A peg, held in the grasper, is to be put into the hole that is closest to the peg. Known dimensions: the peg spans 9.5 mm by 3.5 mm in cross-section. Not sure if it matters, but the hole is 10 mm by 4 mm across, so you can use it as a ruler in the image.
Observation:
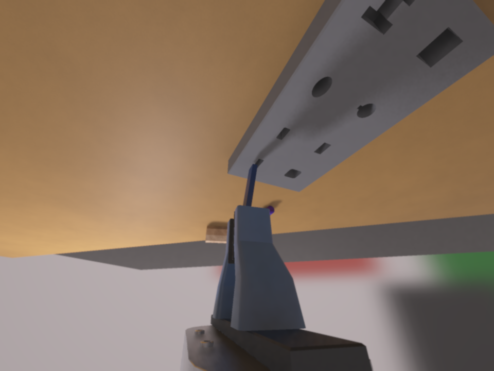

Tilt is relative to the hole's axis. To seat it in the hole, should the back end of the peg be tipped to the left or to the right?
right

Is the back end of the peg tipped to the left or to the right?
left

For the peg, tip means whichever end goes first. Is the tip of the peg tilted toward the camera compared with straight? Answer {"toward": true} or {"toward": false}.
{"toward": true}

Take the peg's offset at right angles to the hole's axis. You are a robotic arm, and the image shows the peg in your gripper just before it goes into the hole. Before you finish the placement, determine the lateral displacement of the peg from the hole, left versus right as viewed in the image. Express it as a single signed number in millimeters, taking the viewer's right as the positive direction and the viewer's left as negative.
-4 mm
